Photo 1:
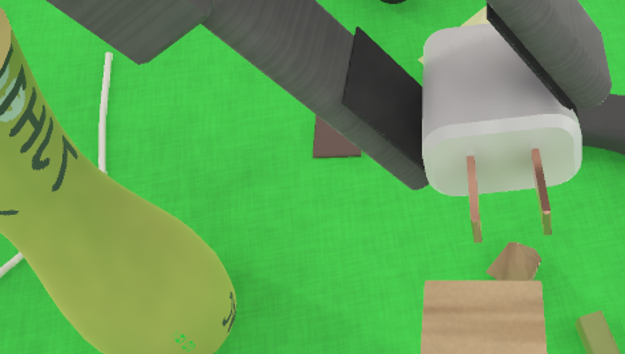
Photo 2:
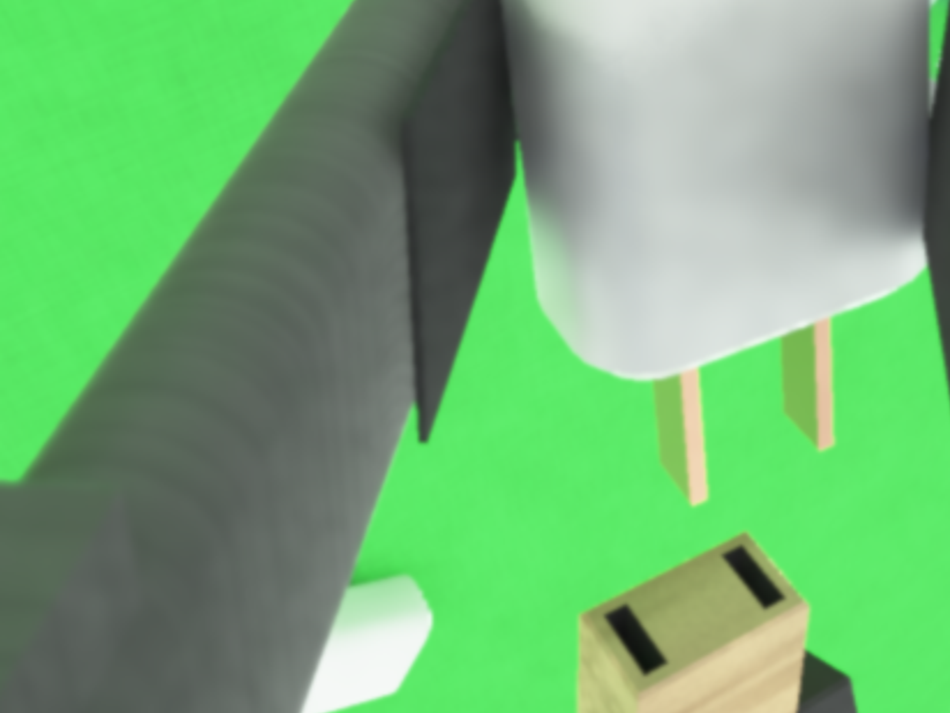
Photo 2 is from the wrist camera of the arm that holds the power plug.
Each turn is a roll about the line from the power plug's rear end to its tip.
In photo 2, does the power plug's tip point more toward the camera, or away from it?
away

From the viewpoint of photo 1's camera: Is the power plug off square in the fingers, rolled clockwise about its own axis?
yes
